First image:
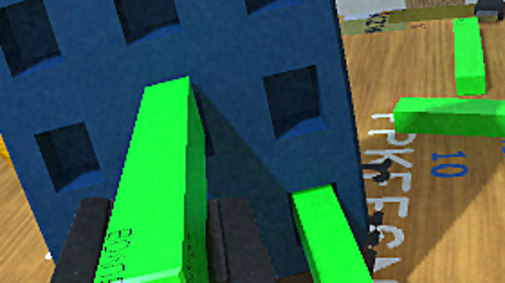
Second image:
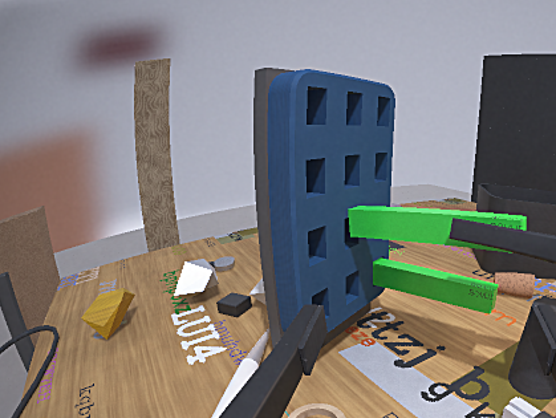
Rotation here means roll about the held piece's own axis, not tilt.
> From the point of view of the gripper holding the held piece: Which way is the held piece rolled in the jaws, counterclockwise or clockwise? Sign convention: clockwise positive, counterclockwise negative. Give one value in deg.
-16
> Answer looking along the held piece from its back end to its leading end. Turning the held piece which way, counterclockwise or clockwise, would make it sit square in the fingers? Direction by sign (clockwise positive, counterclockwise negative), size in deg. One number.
16
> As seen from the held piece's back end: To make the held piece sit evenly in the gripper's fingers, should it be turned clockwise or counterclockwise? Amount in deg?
clockwise, 16 degrees
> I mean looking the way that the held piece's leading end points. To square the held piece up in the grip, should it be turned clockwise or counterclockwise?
clockwise
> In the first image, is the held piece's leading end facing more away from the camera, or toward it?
away
